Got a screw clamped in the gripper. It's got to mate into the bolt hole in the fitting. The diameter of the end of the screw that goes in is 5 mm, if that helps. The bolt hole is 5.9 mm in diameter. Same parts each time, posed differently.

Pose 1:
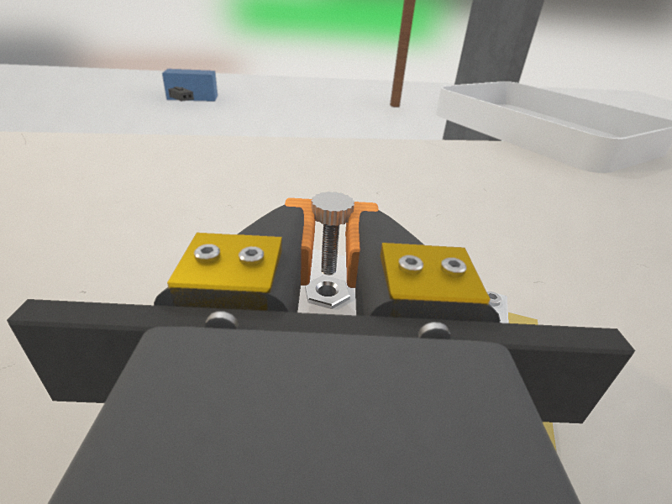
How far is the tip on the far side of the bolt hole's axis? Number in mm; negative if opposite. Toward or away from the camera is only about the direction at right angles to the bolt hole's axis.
0
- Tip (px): (328, 270)
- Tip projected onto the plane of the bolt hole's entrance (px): (327, 288)

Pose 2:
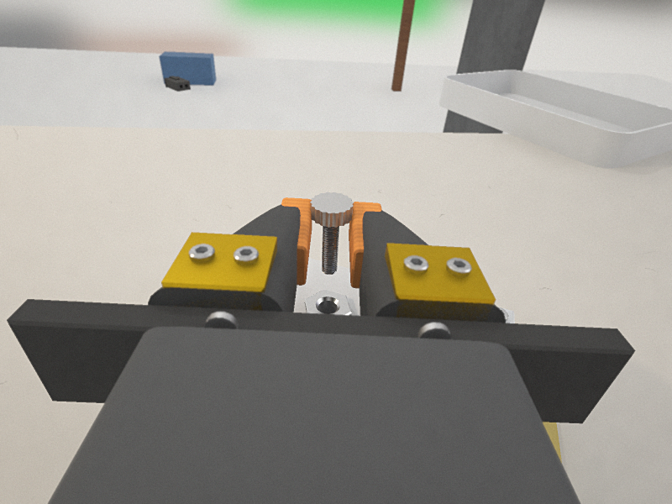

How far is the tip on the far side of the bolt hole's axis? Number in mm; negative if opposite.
7
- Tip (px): (329, 270)
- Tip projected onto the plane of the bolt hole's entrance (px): (327, 289)

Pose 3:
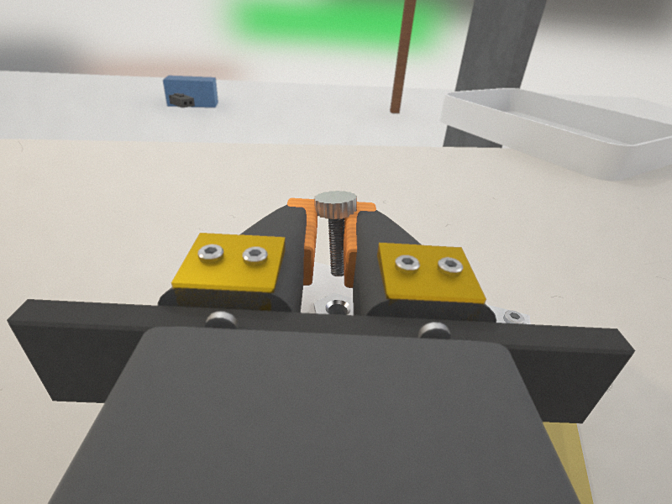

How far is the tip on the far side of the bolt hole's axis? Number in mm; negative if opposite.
7
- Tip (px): (338, 273)
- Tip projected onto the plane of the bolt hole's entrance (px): (337, 292)

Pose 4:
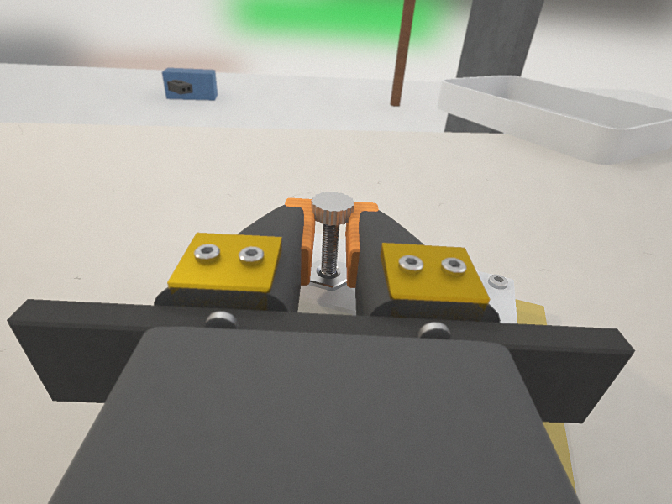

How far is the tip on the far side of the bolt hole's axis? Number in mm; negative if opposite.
0
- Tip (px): (328, 270)
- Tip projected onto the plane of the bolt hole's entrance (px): (328, 271)

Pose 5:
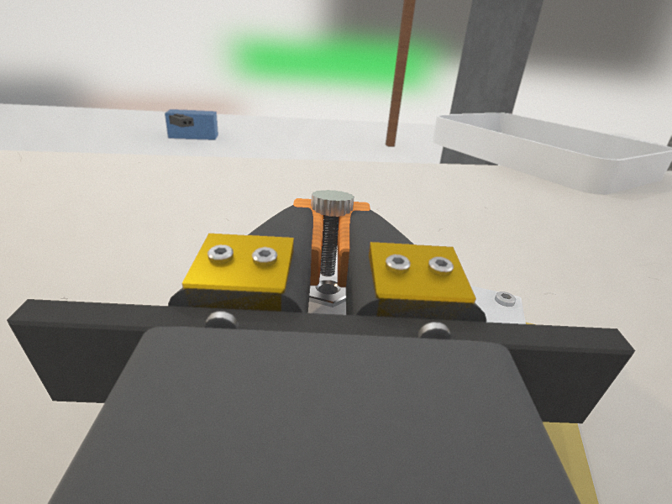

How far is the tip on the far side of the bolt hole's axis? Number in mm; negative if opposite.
3
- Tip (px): (327, 273)
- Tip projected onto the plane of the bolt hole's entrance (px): (326, 280)
